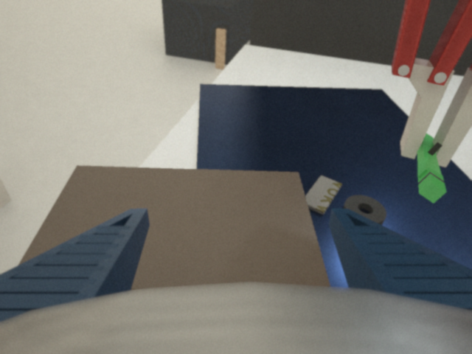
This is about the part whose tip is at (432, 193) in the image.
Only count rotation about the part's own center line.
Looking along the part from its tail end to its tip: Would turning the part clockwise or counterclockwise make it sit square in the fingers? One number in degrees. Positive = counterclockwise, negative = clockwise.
-20

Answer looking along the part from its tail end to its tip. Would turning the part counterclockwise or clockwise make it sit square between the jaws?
clockwise
